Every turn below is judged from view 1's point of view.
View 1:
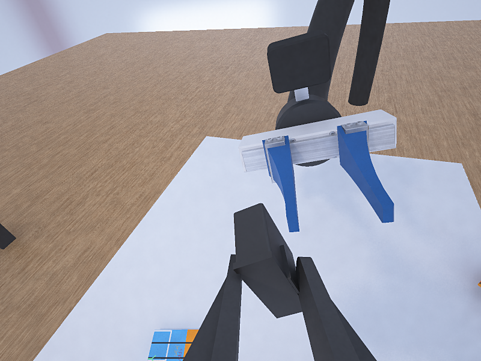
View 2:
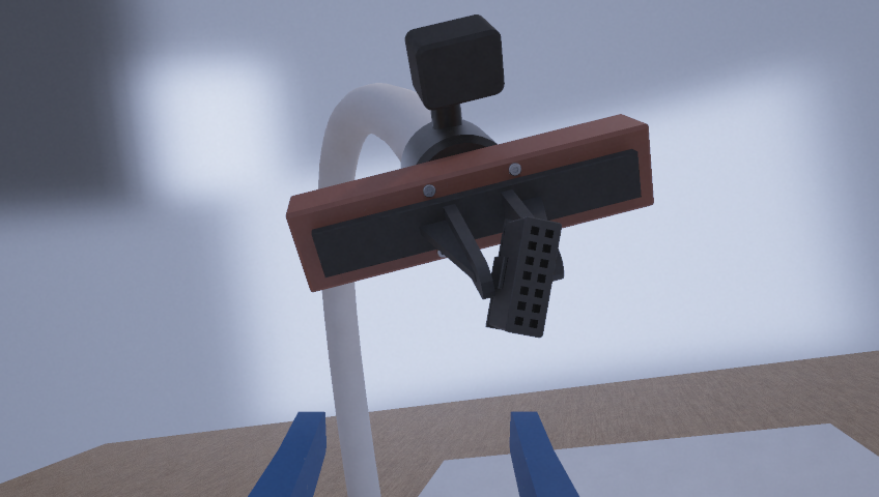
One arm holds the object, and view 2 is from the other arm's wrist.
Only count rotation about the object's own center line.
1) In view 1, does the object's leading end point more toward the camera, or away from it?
away
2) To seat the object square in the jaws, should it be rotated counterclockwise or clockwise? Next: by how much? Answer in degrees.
25.2° clockwise
